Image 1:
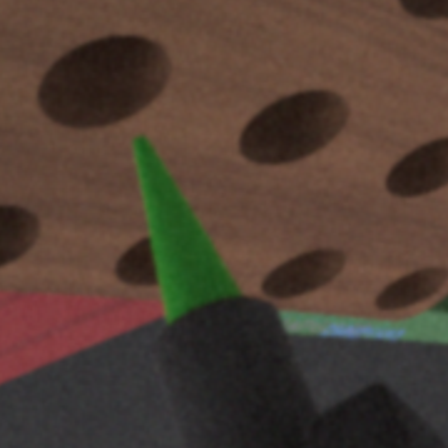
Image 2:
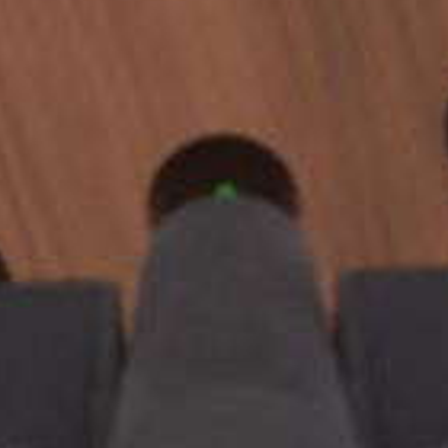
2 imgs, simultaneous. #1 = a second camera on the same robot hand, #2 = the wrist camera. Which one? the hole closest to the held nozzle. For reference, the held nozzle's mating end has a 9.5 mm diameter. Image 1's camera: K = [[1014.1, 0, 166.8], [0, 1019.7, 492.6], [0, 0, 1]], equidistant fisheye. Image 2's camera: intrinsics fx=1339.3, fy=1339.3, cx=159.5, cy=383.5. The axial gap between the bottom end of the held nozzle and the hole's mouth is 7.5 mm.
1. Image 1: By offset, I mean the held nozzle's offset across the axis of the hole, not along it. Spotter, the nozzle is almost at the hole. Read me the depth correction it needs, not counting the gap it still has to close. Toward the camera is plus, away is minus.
+3 mm

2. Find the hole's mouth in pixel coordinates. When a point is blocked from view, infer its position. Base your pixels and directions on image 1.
(104, 83)

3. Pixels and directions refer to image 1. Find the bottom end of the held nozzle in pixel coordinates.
(140, 140)

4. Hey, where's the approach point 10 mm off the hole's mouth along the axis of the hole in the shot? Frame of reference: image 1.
(128, 146)

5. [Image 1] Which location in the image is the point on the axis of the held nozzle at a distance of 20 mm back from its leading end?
(193, 278)

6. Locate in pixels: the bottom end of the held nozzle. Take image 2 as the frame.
(225, 195)

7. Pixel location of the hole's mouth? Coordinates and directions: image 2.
(222, 210)

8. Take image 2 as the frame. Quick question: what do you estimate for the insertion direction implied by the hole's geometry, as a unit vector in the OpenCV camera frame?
[0.04, -0.39, 0.92]

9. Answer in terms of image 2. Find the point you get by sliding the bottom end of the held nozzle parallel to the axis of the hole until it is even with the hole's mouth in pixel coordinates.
(224, 177)

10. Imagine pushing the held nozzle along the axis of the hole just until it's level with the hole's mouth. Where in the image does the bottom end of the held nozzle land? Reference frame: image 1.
(122, 94)
